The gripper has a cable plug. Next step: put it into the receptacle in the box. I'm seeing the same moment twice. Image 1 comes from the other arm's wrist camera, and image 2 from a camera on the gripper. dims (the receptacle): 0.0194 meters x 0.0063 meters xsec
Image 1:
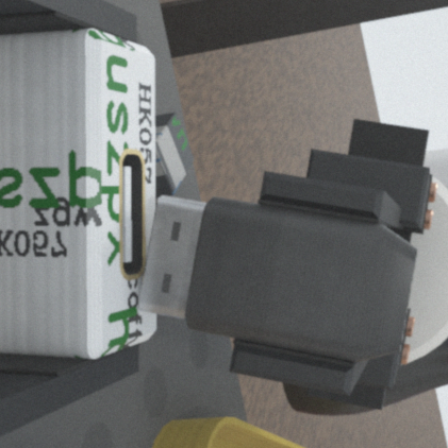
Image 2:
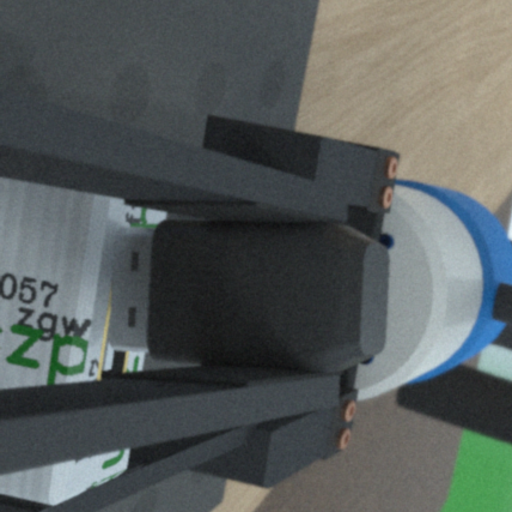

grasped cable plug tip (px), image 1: [153, 252]
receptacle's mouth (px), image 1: [132, 214]
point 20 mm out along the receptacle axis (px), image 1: [248, 214]
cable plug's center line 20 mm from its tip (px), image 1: [271, 274]
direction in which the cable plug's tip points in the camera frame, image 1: [-0.98, -0.16, 0.13]
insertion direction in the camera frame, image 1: [-0.96, 0.00, 0.27]
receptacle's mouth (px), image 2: [119, 324]
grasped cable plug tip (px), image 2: [124, 288]
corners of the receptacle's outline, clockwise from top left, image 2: [116, 265], [139, 264], [121, 379], [98, 386]
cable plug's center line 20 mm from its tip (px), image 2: [238, 293]
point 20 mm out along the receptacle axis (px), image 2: [238, 349]
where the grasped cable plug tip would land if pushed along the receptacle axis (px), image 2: [113, 286]
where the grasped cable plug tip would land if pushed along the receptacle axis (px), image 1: [143, 252]
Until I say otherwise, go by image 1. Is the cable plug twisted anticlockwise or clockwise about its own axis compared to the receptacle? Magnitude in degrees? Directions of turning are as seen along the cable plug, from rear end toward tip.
4.3° clockwise
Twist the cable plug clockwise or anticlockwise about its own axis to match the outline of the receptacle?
anticlockwise
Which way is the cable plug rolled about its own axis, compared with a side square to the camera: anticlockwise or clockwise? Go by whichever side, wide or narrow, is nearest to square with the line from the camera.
anticlockwise
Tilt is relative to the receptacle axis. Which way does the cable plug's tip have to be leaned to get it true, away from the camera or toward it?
Away
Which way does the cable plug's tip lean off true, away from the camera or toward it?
Toward
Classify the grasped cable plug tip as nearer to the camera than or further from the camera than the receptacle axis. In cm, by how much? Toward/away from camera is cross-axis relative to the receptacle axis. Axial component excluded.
0.37 cm further
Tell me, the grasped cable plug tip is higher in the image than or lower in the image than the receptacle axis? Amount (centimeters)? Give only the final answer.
0.62 cm lower
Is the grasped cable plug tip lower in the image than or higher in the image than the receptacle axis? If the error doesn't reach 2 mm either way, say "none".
lower
